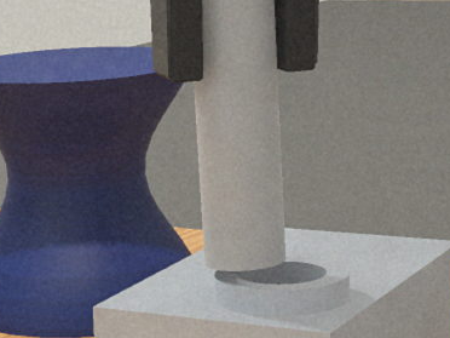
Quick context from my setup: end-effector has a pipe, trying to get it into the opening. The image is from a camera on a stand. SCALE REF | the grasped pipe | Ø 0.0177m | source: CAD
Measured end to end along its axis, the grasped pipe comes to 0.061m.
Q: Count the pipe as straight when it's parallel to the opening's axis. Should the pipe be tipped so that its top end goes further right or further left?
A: right

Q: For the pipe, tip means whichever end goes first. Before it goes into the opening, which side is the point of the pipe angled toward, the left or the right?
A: It's angled toward the right.

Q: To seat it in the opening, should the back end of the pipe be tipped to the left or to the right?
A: right

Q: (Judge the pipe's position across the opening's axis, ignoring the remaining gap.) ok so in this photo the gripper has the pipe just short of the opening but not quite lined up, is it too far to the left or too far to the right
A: too far to the left
